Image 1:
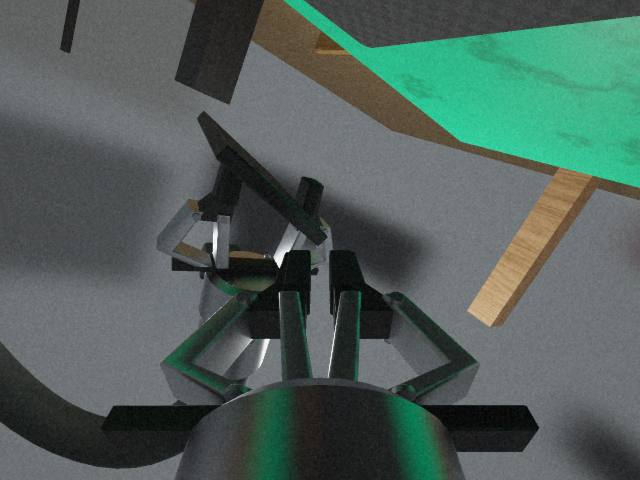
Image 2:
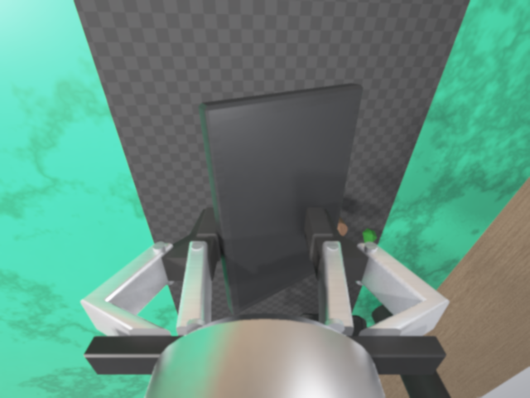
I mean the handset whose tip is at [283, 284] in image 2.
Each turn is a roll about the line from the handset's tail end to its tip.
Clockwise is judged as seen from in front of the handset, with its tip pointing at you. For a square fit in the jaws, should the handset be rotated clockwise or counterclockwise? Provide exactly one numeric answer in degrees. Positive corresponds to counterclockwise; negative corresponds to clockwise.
30.7
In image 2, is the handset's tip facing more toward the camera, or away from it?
away
